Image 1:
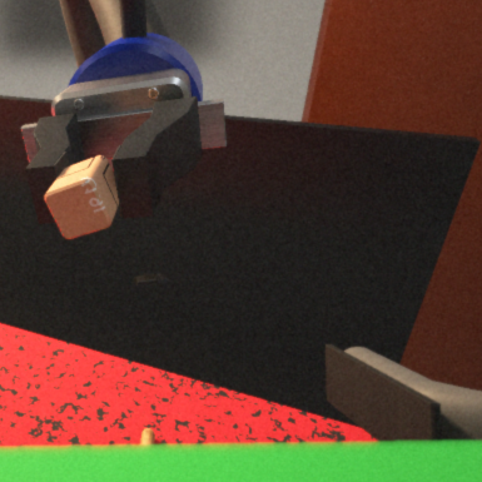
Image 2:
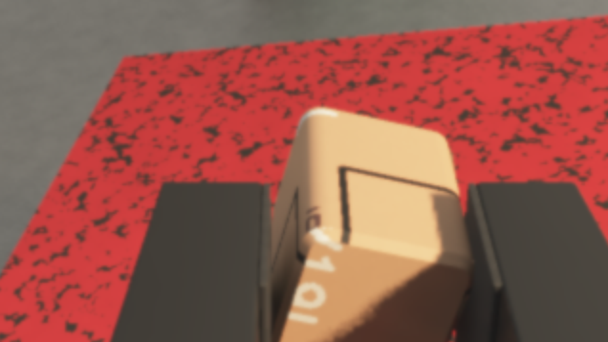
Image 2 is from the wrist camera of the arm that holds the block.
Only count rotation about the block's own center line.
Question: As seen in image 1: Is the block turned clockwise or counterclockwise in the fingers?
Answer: counterclockwise
